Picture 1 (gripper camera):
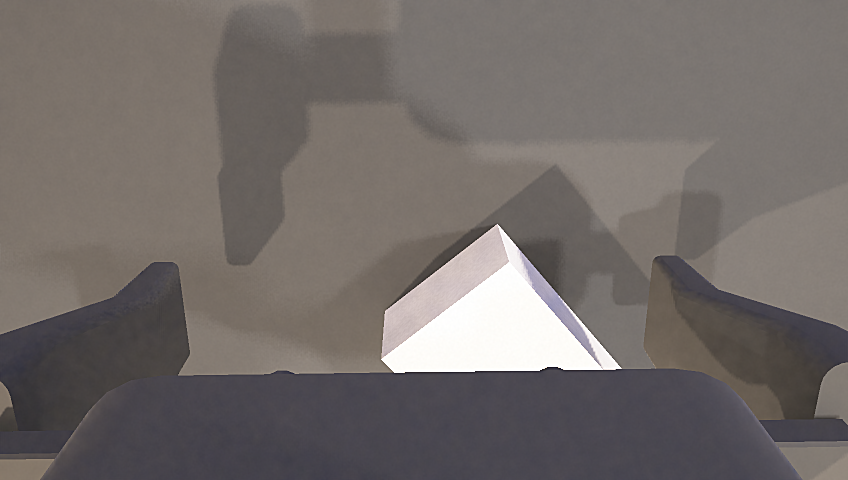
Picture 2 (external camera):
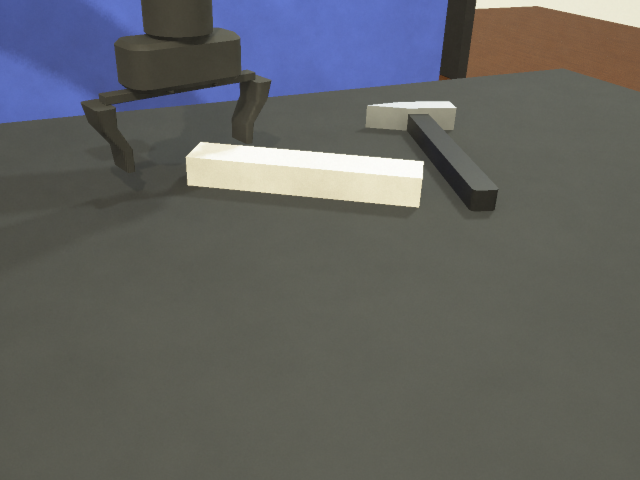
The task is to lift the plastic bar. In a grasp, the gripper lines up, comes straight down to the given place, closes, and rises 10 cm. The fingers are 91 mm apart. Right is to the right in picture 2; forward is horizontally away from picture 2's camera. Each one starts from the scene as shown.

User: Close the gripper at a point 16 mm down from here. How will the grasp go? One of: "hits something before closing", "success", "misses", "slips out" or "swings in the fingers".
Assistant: slips out

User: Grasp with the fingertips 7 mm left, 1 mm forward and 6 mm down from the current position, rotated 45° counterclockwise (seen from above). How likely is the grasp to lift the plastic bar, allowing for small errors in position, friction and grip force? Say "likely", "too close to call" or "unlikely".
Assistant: unlikely

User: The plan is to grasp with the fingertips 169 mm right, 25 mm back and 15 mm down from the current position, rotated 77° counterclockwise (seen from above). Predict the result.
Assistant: It slips out as the fingers close.

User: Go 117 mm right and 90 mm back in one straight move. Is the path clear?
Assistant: No

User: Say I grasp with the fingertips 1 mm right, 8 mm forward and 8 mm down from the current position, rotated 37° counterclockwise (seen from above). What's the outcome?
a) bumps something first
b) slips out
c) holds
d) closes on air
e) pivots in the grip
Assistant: c

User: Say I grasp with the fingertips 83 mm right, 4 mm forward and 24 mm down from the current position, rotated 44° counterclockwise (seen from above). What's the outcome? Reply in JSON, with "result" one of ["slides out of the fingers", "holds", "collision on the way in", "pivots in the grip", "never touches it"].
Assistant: {"result": "collision on the way in"}

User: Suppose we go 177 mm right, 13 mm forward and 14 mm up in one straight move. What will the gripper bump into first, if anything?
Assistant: Nothing

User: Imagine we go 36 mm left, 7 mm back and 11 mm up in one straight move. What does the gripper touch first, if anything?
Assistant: Nothing
